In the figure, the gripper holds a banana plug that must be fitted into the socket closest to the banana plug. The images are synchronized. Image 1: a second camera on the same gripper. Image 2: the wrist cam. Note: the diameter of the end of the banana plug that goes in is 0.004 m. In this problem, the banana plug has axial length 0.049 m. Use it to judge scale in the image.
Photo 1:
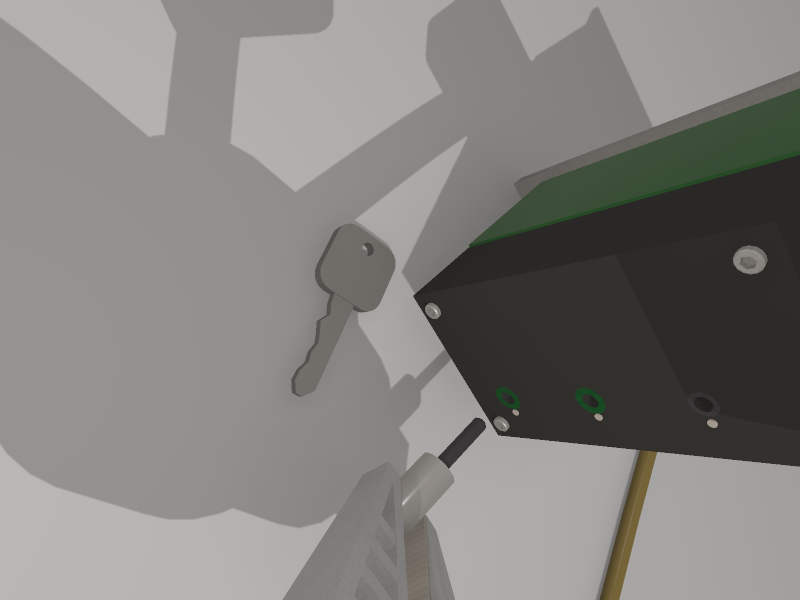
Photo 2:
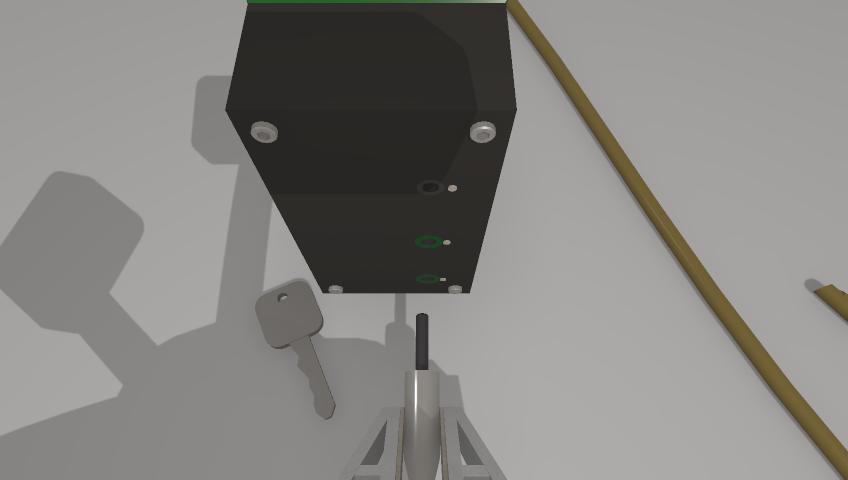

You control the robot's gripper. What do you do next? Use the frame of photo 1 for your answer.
Tilt the banana plug's rear end 3 degrees toward the camera, pivoting on its tip. Move the banana plug 1.2 mm right and 1.5 mm away from the camera. Then slide it straight in.
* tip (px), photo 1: [481, 421]
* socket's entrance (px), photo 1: [507, 398]
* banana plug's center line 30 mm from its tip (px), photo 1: [406, 502]
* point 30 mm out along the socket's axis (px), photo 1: [443, 473]
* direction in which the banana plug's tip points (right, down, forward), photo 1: [0.68, -0.56, 0.48]
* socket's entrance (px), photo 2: [427, 278]
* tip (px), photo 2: [422, 314]
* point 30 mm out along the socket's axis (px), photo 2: [428, 371]
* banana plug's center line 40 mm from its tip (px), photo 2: [421, 451]
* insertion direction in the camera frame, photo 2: [0.00, -0.91, 0.42]
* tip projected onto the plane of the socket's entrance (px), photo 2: [422, 278]
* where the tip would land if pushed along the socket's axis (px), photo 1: [506, 393]
